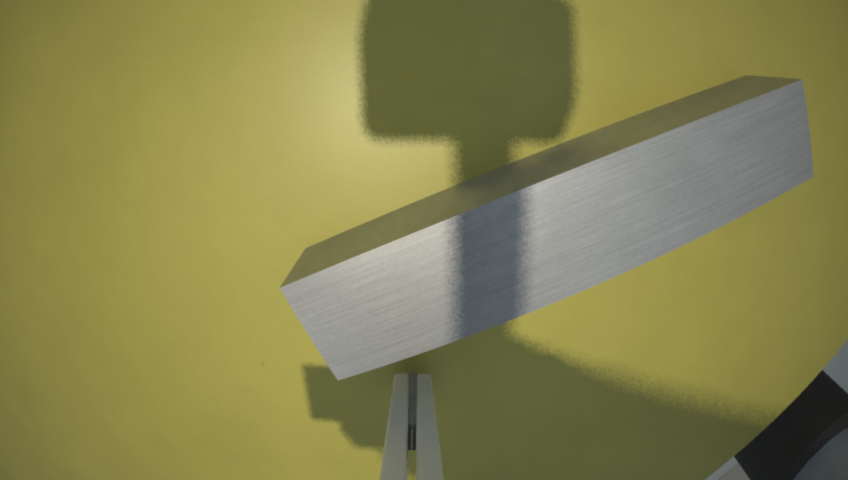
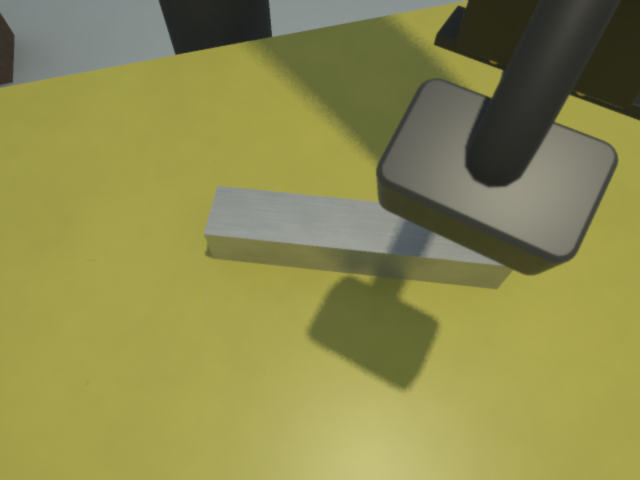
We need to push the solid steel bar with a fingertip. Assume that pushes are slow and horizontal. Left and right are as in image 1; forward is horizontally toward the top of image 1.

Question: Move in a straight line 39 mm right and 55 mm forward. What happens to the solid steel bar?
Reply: It slides, and turns clockwise by about 15° (seen from above).
